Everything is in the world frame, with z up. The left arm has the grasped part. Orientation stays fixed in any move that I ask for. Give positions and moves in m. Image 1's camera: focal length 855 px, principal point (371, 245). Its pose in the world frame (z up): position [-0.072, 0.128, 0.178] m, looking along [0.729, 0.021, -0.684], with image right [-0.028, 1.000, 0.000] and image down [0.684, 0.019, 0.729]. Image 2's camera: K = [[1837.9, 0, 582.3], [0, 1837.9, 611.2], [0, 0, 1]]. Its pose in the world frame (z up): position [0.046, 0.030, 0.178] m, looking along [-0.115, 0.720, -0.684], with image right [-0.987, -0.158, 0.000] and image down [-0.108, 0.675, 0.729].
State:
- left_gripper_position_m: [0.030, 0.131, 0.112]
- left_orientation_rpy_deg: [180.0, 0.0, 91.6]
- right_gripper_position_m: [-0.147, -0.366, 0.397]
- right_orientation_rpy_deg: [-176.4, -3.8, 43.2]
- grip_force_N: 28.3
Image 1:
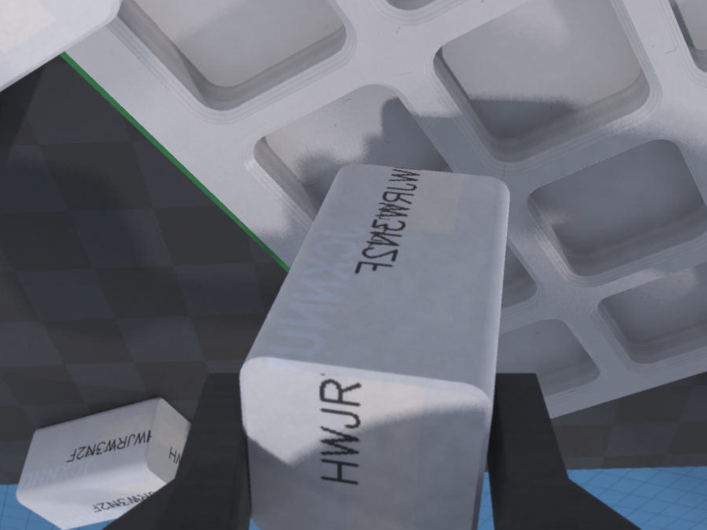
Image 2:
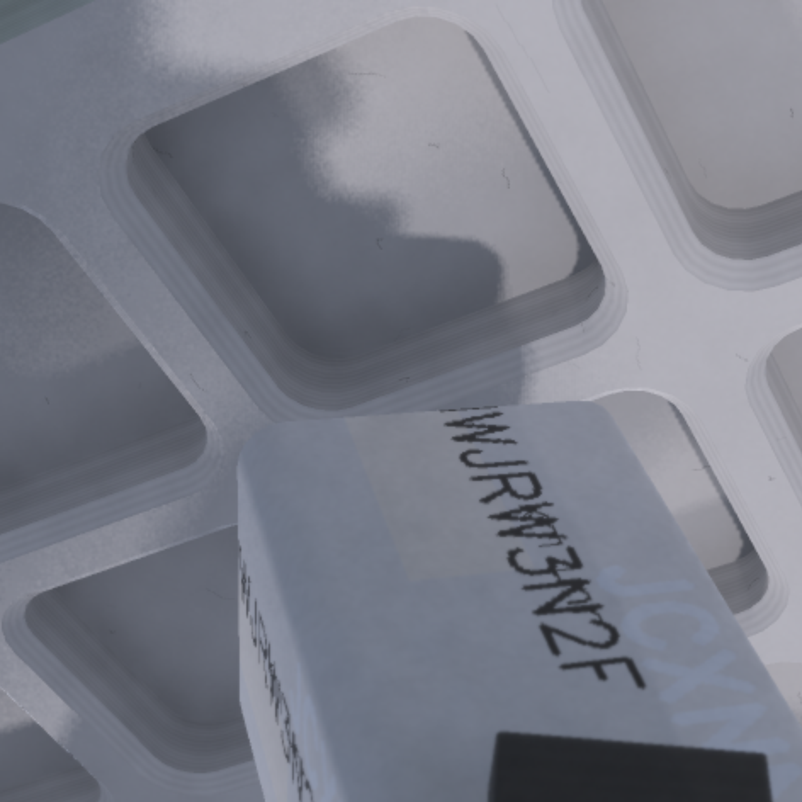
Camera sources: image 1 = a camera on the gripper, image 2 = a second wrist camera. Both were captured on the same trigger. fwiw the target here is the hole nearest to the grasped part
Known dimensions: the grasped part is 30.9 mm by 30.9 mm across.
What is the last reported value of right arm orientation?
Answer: [-176.4, -3.8, 43.2]
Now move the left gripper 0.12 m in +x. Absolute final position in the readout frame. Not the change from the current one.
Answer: [0.150, 0.131, 0.112]
